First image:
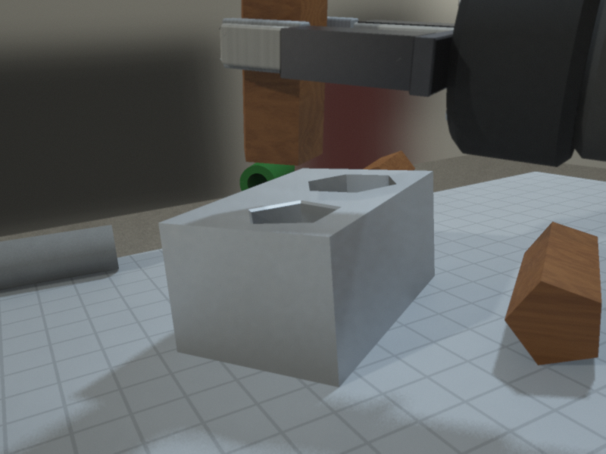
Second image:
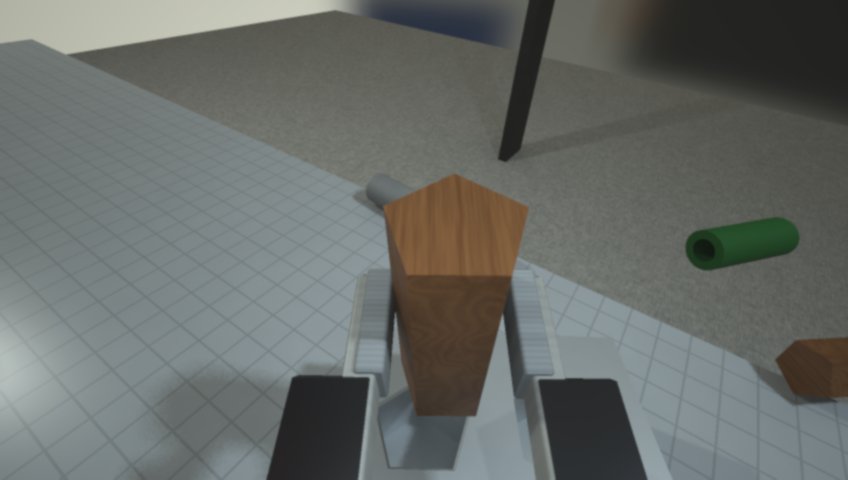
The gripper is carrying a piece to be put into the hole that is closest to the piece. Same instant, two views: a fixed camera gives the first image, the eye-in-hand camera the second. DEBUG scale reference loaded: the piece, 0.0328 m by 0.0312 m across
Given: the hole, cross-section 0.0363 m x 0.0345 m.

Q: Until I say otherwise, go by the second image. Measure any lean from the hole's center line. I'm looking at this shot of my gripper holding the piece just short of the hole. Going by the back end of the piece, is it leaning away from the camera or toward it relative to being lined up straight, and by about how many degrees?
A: Toward the camera, 9°
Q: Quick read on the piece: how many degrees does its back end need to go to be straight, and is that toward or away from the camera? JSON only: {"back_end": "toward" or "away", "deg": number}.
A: {"back_end": "away", "deg": 9}
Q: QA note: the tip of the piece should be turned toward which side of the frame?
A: Left
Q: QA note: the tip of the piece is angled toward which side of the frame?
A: Right
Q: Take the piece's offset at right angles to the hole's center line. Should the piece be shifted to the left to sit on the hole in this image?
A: Yes
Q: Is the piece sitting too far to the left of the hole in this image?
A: No
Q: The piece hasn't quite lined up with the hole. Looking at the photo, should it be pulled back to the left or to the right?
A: It should be pulled back to the left.
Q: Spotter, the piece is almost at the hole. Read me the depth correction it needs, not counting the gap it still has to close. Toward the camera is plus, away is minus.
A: +8.1 mm
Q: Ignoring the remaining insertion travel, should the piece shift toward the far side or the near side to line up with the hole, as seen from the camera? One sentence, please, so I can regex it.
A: It should shift toward the near side.
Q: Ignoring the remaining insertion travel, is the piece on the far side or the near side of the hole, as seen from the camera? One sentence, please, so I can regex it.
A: It is on the far side.
